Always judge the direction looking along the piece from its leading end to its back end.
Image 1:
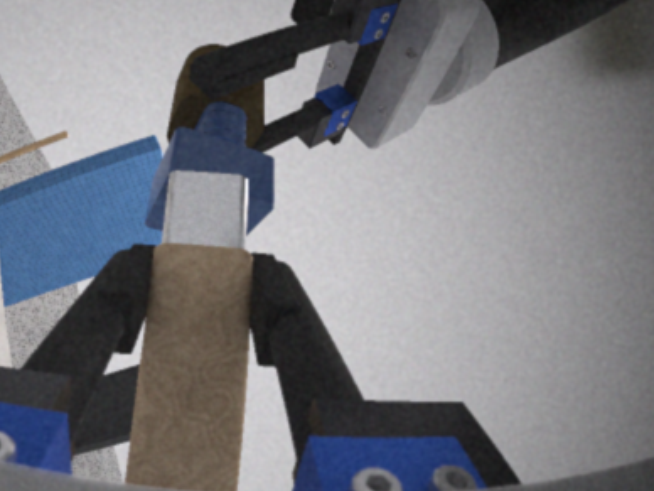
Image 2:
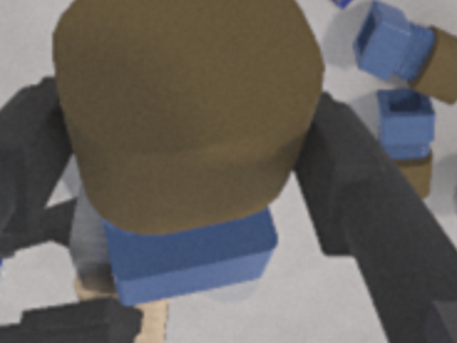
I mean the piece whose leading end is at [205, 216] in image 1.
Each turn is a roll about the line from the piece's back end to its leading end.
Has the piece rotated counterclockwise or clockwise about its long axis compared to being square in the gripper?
clockwise
